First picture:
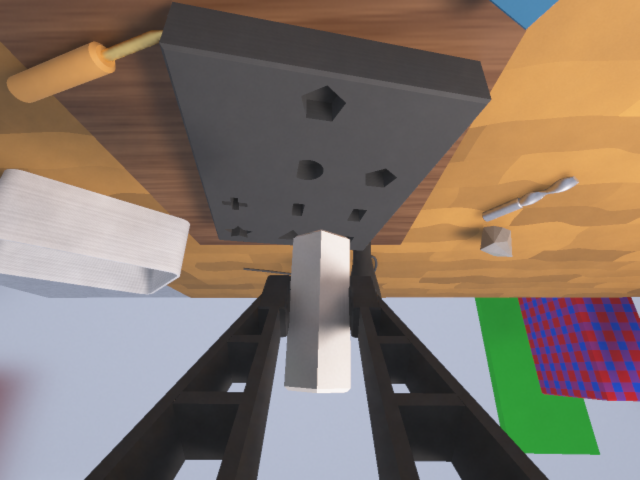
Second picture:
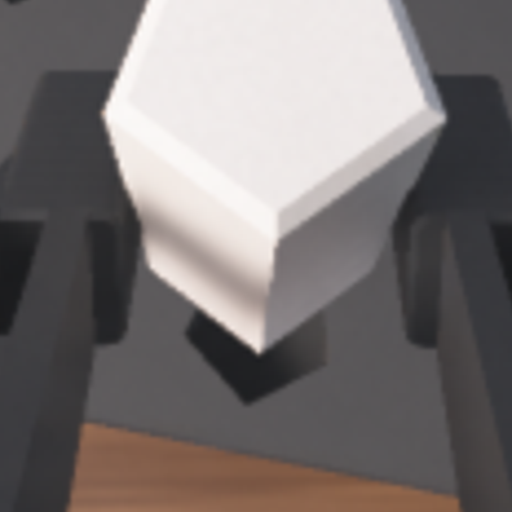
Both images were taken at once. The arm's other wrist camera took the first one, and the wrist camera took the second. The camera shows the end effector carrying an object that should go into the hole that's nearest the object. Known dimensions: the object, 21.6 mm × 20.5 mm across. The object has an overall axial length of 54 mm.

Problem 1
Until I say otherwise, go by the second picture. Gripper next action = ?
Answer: Roll the object 10.2° clockwise, as seen from its back end. Then slide it straight in.
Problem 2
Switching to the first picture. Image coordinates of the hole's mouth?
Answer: (322, 105)
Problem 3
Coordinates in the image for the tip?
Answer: (321, 239)
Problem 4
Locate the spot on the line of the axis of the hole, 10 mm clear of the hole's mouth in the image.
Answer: (322, 120)
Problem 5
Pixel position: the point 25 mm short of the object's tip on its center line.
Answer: (319, 302)
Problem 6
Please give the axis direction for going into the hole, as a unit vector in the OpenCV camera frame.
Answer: [0.01, -0.92, 0.40]
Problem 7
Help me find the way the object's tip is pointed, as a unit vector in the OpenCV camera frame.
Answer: [0.03, -0.93, 0.37]
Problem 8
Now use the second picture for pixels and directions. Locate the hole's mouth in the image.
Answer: (261, 324)
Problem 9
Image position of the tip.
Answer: (261, 236)
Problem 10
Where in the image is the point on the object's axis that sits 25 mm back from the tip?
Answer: (266, 173)
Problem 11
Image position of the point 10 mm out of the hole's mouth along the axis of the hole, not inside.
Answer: (260, 315)
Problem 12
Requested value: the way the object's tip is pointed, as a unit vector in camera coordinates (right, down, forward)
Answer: [-0.02, 0.42, 0.91]
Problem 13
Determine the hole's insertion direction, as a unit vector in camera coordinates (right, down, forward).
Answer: [0.00, 0.40, 0.92]
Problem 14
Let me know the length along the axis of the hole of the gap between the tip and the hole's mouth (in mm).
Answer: 72.1 mm
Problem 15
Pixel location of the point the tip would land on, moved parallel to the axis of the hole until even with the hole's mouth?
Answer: (262, 324)
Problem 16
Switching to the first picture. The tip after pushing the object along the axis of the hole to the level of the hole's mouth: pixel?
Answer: (322, 105)
